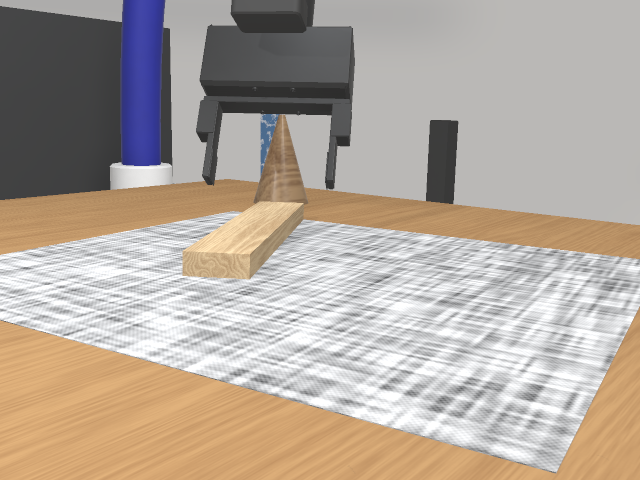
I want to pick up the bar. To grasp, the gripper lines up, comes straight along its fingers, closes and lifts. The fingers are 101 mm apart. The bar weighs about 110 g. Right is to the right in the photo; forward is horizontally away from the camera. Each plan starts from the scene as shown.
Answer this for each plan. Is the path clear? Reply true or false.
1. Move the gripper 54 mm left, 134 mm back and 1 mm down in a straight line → true
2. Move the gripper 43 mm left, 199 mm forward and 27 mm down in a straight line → false
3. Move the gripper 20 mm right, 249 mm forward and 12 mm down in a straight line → false
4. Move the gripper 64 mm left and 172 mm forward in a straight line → false
